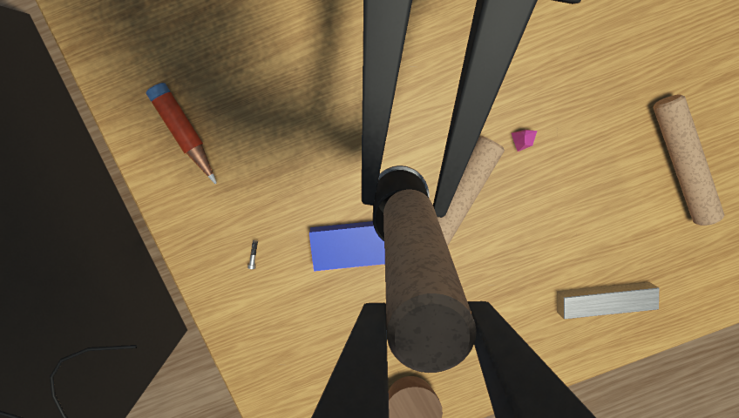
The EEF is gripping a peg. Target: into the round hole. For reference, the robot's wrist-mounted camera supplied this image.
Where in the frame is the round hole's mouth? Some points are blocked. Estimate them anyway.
[403, 219]
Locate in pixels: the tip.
[408, 212]
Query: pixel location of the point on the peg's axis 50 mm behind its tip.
[416, 251]
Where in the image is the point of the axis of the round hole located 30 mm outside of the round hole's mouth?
[406, 241]
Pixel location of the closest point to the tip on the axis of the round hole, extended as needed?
[403, 220]
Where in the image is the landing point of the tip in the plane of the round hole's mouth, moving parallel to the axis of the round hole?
[408, 211]
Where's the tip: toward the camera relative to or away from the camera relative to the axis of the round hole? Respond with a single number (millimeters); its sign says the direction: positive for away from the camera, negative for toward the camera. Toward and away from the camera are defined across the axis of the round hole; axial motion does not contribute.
-3.4
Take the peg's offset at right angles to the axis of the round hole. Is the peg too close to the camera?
Yes.
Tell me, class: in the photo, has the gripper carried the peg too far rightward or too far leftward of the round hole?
It has carried it too far rightward.
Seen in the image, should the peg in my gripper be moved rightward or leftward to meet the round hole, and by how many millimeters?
Leftward, 2.9 mm
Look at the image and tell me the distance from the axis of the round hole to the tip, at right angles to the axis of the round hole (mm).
4.5 mm
